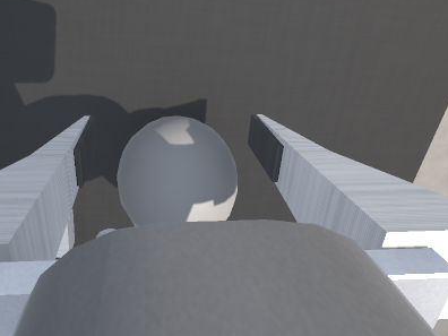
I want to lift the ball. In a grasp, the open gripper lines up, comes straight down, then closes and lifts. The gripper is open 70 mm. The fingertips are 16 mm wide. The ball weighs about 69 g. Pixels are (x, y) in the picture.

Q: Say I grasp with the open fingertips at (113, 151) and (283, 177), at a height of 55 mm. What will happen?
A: The fingers miss it, and close on air.
